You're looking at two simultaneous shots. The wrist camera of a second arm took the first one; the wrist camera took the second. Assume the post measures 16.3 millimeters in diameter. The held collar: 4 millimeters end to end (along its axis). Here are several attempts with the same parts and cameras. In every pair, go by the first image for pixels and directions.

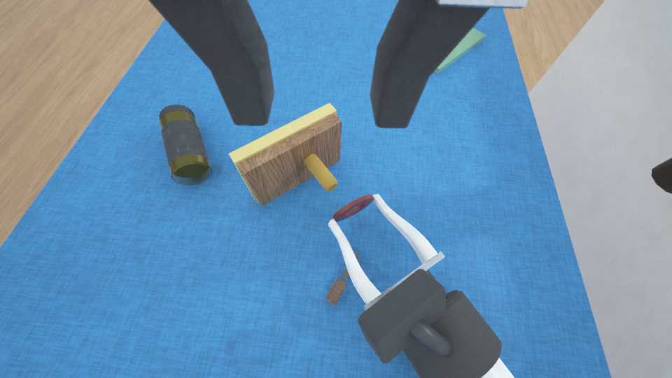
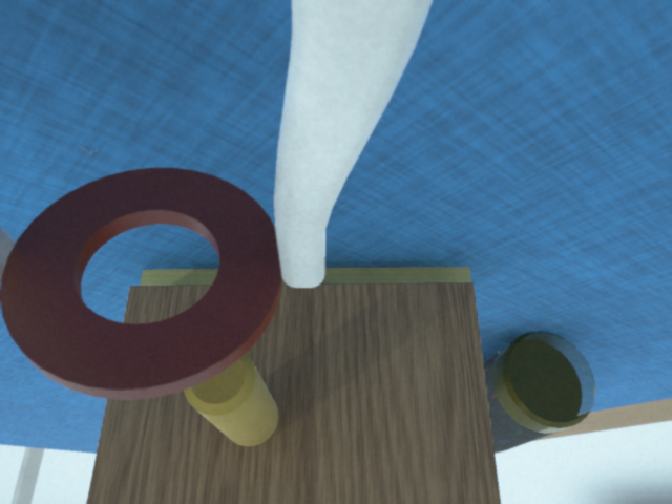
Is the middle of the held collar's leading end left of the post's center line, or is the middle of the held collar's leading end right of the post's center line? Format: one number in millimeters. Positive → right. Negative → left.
3.8
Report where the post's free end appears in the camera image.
(332, 187)
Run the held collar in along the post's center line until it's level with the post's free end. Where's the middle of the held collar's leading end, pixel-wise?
(338, 189)
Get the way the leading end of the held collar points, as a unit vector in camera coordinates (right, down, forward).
[-0.48, -0.83, 0.27]
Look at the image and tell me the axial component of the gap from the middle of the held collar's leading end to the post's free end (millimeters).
25.8

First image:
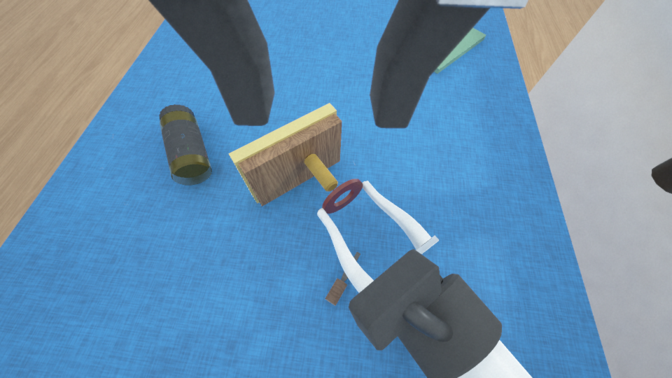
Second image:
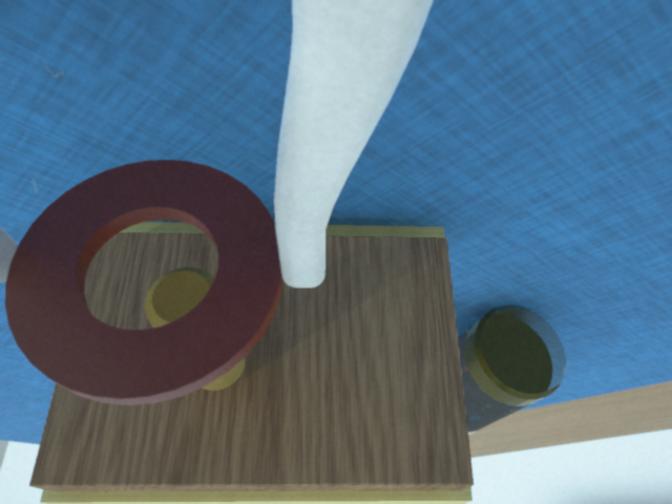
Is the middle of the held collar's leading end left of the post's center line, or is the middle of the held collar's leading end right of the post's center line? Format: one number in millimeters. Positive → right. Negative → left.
2.3
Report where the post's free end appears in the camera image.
(332, 187)
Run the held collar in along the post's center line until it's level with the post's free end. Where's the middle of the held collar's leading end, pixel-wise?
(334, 185)
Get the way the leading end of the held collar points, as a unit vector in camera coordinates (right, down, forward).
[-0.58, -0.73, 0.38]
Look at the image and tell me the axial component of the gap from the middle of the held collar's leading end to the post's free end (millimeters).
13.2
